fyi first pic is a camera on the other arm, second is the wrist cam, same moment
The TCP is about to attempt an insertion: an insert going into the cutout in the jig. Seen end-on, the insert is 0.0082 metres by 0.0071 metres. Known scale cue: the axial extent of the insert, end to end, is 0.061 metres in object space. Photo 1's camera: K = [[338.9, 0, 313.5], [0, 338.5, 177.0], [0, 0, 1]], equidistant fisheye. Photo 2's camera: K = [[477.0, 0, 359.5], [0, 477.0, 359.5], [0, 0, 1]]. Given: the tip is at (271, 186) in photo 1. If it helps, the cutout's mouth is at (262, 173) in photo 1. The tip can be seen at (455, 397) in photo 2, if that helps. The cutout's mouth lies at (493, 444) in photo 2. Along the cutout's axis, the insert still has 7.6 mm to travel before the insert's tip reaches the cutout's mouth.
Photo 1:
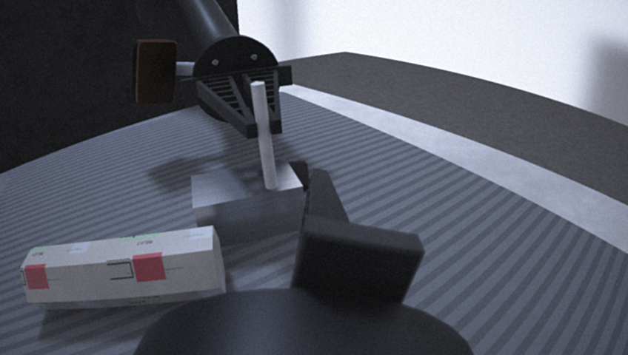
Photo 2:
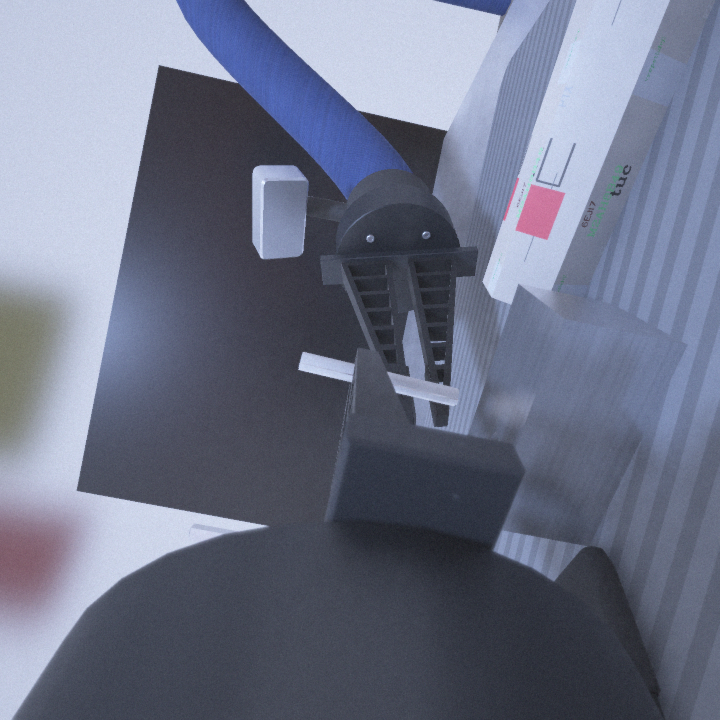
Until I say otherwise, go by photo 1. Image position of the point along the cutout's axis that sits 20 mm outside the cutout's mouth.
(259, 146)
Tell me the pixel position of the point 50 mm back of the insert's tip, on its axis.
(260, 104)
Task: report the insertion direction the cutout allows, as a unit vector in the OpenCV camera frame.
[0.03, 0.87, 0.49]
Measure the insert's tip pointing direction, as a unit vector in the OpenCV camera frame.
[0.06, 0.86, 0.50]
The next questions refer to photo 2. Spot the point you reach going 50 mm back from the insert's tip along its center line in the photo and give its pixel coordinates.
(330, 367)
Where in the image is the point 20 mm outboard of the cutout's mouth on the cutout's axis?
(434, 433)
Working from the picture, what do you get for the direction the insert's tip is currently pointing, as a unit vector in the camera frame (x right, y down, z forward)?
[0.97, 0.23, 0.06]
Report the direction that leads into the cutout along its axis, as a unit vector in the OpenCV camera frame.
[0.98, 0.20, 0.05]
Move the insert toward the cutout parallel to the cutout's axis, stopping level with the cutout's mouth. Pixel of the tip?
(474, 401)
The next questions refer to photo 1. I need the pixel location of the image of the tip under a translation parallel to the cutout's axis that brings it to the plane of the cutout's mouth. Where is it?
(272, 197)
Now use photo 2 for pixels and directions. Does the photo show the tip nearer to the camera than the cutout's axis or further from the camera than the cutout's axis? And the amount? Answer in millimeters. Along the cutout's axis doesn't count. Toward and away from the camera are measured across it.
Further, 28.8 mm
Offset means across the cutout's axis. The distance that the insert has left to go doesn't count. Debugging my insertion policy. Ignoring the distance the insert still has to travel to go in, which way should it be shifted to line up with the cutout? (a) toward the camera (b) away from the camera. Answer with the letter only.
a
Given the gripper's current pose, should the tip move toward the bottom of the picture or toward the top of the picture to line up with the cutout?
Down
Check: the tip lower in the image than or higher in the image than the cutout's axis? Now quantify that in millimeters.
Higher, 13.9 mm
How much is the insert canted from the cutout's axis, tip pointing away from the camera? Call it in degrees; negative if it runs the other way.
1
